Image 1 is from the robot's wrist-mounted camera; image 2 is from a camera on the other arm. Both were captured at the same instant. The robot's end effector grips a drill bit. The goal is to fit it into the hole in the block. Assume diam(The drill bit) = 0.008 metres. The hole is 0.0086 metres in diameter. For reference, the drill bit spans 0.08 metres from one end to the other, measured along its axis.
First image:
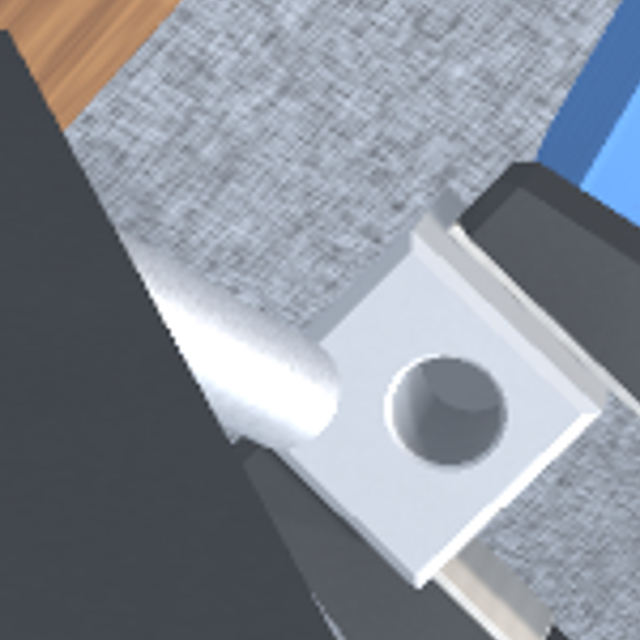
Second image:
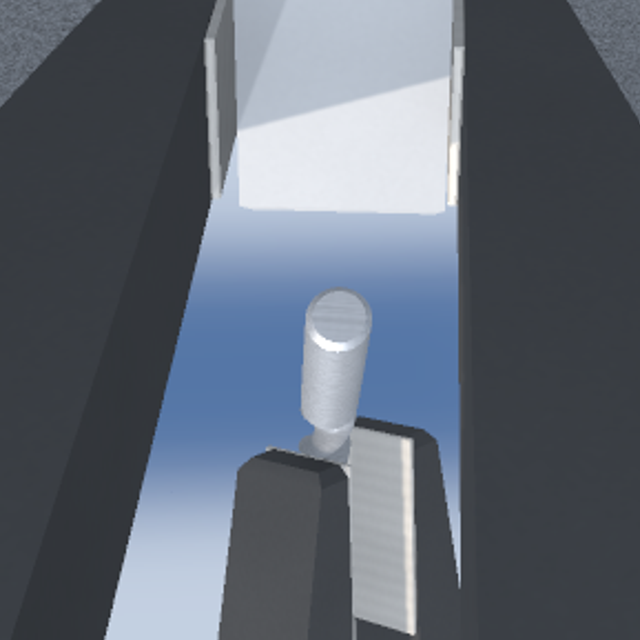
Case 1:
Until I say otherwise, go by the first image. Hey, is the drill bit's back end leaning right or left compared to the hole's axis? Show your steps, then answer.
Leading end at [294, 397]
10 mm back along its center line: [221, 356]
If it were straight, that would be at [270, 429]
The difference has a component of 55.2 px left
At about 14.89 px/mm, that's 55.2 / 14.89 = 3.7 mm
Its back end leans asin(3.7 / 10) = 22° that way, so its leading end points right
Final answer: left
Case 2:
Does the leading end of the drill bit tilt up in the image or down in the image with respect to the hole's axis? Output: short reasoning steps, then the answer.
Leading end at [294, 397]
10 mm back along its center line: [221, 356]
If it were straight, that would be at [270, 429]
The difference has a component of 63.5 px up in the image
At about 14.69 px/mm, that's 63.5 / 14.69 = 4.3 mm
Its back end leans asin(4.3 / 10) = 25° that way, so its leading end points down in the image
Final answer: down
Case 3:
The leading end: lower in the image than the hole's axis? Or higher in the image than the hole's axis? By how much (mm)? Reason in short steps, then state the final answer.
Leading end at [294, 397], hole at [445, 412]
Gap along the axis ≈ 25.7 mm
Pushed straight in, it lands at [347, 327]
Its miss has a component of 79.3 px up in the image
Scale that way ≈ 12.6 px/mm
Offset = 79.3 / 12.6 = 6.3 mm
Final answer: higher, 6.3 mm
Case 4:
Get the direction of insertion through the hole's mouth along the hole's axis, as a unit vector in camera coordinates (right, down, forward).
[0.27, -0.15, 0.95]
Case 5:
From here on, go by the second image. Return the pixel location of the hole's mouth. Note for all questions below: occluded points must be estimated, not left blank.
[329, 173]
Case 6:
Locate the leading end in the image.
[339, 316]
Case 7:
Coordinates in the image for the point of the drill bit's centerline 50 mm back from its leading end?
[326, 430]
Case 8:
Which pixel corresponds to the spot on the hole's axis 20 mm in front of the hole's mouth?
[328, 328]
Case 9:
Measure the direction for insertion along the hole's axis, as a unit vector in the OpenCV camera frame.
[0.04, -0.91, -0.42]
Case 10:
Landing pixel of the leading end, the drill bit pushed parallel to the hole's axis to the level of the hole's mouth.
[340, 126]
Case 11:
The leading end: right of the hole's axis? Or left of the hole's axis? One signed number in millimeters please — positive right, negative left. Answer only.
1.2
